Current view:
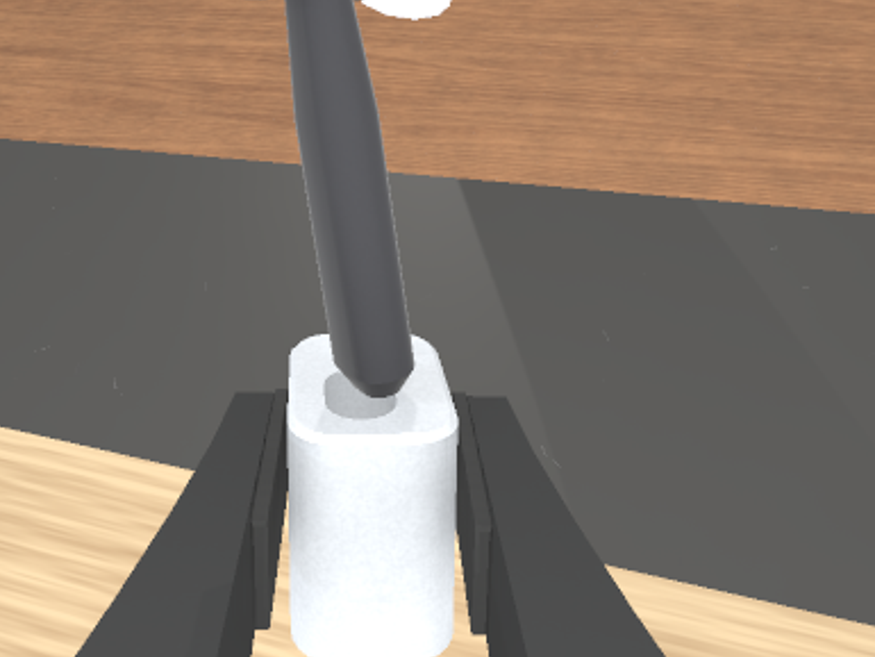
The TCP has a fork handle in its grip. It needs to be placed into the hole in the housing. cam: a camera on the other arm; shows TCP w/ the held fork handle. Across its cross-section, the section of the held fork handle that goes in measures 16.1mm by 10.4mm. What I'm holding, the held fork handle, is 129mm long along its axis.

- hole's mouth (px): (359, 392)
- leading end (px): (376, 384)
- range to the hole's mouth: 15.7 cm
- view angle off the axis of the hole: 63 deg
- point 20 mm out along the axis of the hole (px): (359, 275)
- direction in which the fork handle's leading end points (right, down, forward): [0.15, 0.97, 0.19]
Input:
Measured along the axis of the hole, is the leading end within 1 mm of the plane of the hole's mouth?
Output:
yes
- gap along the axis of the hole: 0.7 mm
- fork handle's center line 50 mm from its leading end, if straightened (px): (378, 81)
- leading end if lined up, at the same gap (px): (359, 388)
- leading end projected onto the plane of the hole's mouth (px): (376, 388)
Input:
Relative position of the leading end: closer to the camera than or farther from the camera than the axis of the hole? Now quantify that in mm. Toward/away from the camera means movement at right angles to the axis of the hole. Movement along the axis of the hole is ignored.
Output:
farther, 1.4 mm
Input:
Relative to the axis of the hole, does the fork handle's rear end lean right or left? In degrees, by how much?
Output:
left, 8 deg
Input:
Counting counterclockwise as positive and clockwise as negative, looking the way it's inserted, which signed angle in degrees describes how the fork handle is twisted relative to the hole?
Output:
27°
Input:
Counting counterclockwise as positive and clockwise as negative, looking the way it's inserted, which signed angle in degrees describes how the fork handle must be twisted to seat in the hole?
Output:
-27°
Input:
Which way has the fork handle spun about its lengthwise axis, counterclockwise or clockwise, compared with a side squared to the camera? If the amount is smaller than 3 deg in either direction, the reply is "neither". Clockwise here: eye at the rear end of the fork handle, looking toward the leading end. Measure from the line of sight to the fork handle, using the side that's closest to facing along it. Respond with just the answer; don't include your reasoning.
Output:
counterclockwise
